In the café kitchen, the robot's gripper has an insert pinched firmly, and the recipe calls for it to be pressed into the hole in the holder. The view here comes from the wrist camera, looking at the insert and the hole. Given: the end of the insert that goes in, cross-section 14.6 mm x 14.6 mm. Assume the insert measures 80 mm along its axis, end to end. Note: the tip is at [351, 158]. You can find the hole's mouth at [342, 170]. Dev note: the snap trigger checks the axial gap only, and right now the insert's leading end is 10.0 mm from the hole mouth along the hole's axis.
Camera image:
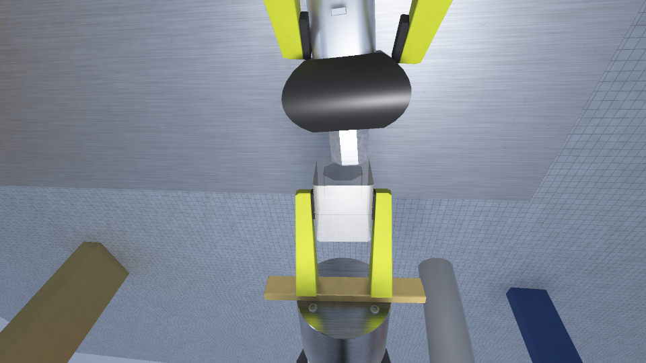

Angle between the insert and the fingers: 41 degrees
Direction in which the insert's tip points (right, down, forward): [0.11, 0.89, 0.44]
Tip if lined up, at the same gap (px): [342, 149]
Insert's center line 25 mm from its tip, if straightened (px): [351, 94]
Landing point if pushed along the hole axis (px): [350, 180]
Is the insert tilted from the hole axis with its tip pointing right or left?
Right
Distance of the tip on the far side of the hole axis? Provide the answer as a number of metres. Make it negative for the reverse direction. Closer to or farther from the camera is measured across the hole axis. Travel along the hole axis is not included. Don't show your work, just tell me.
-0.0080
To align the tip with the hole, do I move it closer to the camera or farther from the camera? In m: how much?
0.0080 m farther
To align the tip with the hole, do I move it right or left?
Left
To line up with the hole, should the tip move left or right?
Left
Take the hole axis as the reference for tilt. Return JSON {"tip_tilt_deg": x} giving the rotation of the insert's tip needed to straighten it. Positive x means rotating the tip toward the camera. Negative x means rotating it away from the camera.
{"tip_tilt_deg": -4}
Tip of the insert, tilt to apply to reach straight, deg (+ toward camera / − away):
-4°
